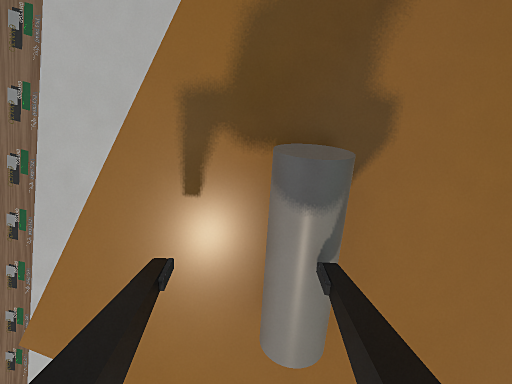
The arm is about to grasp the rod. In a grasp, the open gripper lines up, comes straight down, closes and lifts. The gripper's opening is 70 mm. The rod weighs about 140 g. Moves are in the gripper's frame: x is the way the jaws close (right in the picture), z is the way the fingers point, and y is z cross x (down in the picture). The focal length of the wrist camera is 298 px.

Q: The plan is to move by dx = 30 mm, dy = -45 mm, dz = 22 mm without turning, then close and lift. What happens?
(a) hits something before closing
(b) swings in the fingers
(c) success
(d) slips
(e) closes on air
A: c

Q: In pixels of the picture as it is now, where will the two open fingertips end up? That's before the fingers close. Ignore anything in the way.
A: [238, 163] and [374, 168]

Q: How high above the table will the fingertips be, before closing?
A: 20 mm

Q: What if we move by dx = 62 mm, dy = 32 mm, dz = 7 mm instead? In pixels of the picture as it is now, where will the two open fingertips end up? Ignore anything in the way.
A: [294, 309] and [418, 312]

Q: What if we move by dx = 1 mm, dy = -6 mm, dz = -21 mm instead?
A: [164, 277] and [331, 281]

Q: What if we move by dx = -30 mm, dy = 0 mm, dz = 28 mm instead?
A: [133, 234] and [255, 237]

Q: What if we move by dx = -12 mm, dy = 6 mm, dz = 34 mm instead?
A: [168, 240] and [284, 243]

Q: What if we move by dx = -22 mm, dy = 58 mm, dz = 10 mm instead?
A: [144, 338] and [264, 340]
